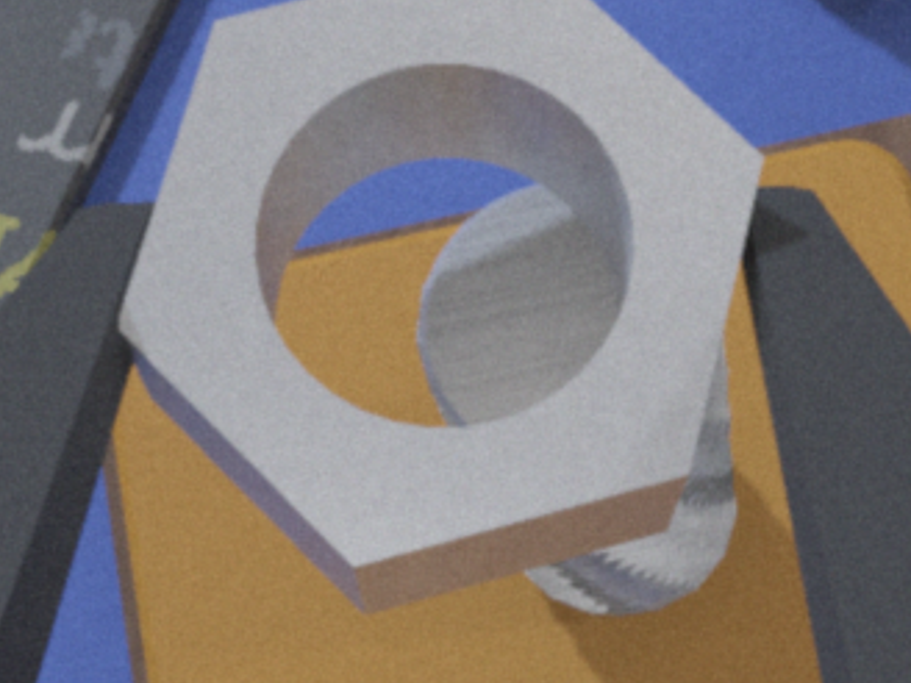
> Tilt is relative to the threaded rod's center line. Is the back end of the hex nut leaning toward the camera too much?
Yes

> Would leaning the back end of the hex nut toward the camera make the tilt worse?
Yes

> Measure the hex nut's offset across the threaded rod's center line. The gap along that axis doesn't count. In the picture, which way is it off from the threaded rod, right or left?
left

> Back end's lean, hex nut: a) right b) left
a

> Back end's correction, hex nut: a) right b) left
b
